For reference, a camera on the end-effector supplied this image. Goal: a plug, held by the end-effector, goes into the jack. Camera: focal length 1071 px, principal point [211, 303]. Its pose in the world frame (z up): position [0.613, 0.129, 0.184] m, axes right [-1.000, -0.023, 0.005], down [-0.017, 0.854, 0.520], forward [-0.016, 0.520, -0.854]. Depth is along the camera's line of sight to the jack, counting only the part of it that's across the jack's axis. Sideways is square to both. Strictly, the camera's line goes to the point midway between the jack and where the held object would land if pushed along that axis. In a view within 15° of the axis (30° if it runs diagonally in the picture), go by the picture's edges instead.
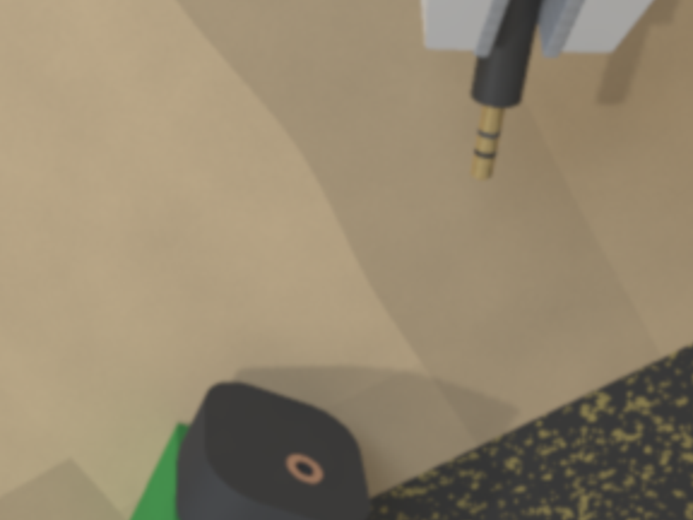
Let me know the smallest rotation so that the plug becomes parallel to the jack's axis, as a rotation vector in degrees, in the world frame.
[5, -2, -21]
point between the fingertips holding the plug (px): [510, 21]
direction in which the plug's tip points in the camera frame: [-0.02, 0.80, 0.59]
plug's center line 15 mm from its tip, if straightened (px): [529, 94]
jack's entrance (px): [304, 468]
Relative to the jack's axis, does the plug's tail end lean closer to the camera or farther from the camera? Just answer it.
closer
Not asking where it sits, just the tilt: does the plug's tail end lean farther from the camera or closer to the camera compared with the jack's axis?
closer
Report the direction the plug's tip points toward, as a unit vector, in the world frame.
[-0.01, 1.00, -0.09]
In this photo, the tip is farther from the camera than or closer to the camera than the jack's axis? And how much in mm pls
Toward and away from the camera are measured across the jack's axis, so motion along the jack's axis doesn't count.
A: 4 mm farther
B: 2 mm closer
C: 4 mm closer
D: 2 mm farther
B
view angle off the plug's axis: 61°
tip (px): [480, 176]
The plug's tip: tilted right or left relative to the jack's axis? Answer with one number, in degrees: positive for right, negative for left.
17
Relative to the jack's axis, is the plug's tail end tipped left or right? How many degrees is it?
17° left
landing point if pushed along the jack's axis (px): [305, 475]
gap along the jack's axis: 68 mm
